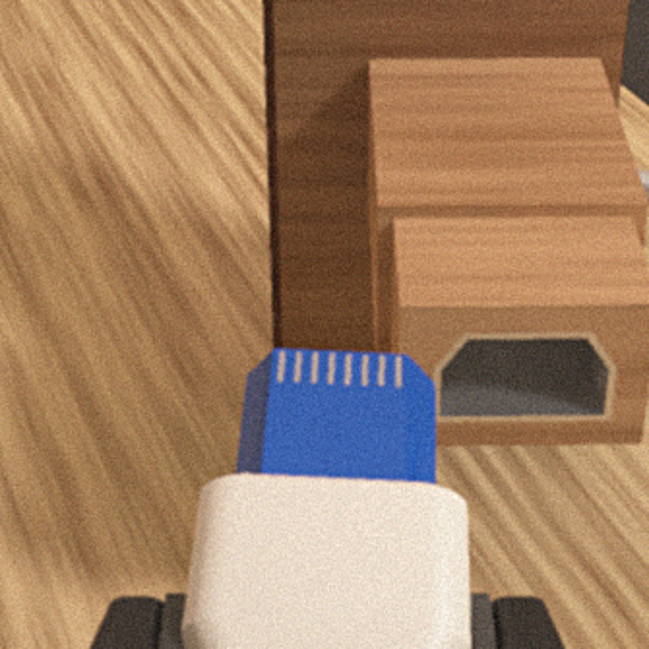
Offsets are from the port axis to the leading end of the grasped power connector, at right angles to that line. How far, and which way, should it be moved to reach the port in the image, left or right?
20.9 mm right
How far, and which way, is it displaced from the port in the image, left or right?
20.9 mm left
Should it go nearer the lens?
No
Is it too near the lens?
Yes
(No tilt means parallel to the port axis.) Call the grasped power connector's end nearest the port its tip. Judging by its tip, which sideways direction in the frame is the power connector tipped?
Right
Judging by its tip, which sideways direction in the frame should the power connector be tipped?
Left
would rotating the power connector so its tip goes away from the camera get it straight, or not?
yes
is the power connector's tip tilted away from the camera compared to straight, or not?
no
